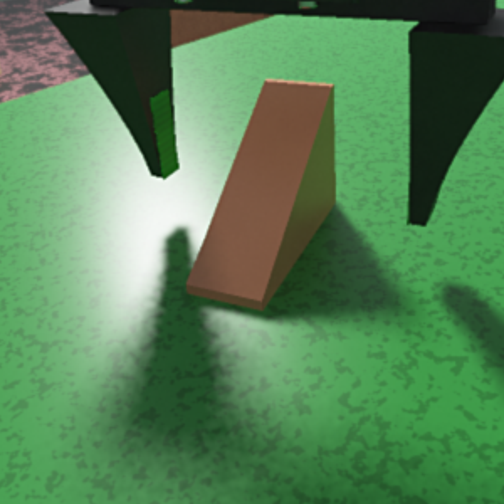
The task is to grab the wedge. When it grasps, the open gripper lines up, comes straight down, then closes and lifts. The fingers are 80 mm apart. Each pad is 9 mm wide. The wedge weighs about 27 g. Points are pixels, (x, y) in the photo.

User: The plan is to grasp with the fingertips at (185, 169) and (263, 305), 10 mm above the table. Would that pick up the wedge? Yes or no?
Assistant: No
